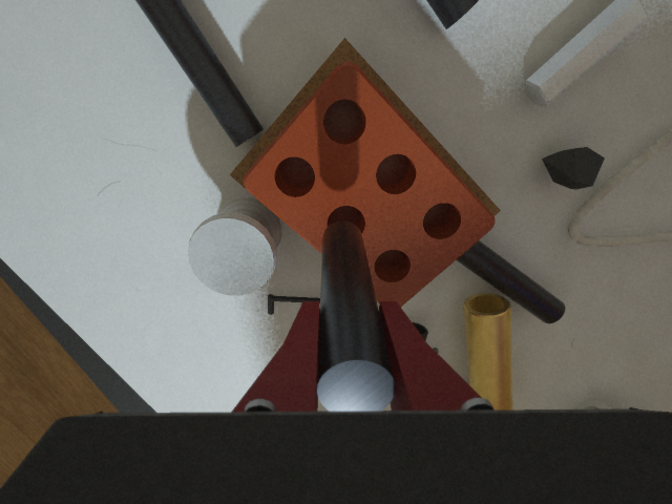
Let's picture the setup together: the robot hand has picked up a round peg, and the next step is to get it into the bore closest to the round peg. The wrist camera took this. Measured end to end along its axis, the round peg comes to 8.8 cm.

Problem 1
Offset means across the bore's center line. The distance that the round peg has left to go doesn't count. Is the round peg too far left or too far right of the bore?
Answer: left
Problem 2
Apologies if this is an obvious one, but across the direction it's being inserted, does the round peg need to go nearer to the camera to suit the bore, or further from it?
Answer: nearer
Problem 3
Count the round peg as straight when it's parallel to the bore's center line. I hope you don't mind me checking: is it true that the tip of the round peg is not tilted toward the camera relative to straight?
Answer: No
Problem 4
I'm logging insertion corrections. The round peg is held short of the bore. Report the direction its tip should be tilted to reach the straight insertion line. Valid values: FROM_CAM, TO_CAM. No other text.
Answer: FROM_CAM
